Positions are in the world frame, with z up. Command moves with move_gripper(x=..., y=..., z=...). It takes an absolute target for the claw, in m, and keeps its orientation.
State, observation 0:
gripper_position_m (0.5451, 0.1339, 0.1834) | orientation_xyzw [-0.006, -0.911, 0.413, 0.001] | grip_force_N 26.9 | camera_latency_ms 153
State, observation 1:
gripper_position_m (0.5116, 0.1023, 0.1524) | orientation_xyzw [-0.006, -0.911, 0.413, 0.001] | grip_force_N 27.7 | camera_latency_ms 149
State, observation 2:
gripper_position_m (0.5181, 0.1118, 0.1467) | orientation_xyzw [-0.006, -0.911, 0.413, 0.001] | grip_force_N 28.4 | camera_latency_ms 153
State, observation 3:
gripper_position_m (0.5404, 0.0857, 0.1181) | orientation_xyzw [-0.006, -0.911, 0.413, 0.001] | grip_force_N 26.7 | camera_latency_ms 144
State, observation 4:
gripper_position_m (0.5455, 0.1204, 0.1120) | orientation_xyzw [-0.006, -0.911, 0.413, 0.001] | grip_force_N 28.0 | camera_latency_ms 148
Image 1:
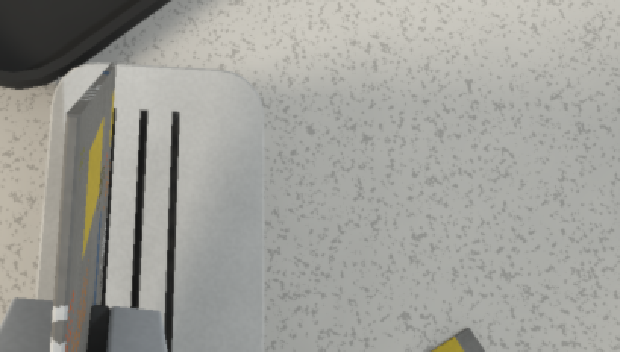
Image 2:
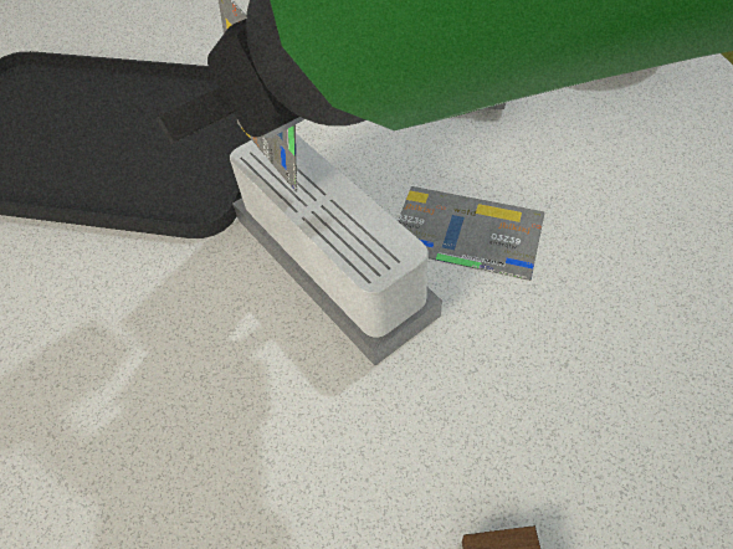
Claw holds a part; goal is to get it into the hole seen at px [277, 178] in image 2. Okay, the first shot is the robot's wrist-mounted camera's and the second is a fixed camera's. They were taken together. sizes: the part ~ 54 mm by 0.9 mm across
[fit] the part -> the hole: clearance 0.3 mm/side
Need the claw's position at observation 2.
(0.5181, 0.1118, 0.1467)
